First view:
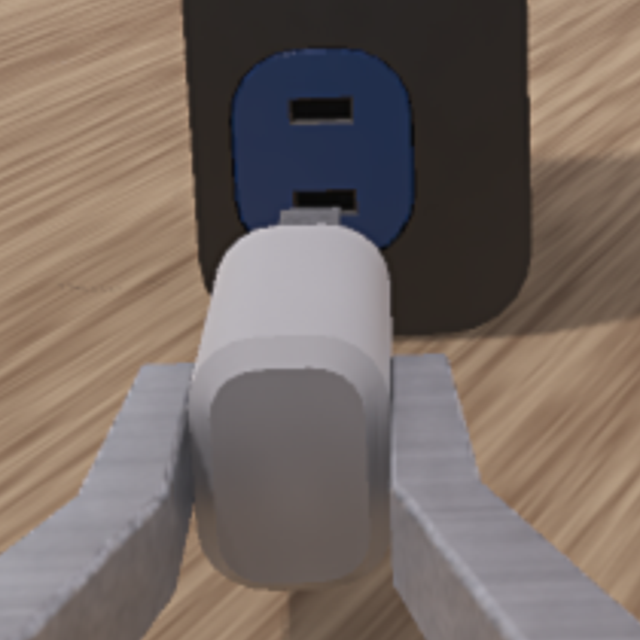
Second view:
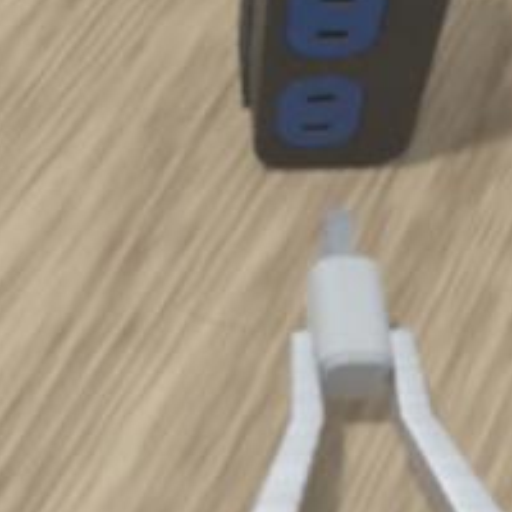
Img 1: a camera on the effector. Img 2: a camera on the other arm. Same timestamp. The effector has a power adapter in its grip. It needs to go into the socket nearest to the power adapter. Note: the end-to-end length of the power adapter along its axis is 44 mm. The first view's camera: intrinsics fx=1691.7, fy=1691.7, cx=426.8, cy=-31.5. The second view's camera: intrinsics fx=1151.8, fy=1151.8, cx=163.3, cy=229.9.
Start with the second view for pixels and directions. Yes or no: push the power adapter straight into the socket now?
Yes. It's lined up and straight, so guide it straight in.
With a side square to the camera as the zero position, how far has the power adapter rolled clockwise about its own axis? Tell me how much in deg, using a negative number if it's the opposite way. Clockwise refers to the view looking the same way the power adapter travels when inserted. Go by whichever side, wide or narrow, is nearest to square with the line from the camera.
10
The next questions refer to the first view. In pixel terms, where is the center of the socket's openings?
[323, 157]
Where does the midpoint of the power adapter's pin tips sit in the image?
[313, 267]
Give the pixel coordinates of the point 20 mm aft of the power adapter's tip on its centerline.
[304, 350]
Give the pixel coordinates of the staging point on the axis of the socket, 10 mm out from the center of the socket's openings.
[319, 184]
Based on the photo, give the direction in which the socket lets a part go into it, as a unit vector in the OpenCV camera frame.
[-0.02, -0.24, 0.97]
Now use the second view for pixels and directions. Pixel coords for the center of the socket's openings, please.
[319, 114]
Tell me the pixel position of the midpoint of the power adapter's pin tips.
[334, 224]
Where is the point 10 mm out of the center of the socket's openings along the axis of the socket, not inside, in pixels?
[322, 144]
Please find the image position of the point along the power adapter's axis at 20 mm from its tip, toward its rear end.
[342, 293]
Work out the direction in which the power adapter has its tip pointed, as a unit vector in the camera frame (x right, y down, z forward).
[-0.02, -0.84, 0.54]
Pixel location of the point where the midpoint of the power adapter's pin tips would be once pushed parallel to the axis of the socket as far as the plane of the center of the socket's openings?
[320, 114]
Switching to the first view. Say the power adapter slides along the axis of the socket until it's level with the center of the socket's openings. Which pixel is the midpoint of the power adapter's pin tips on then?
[325, 156]
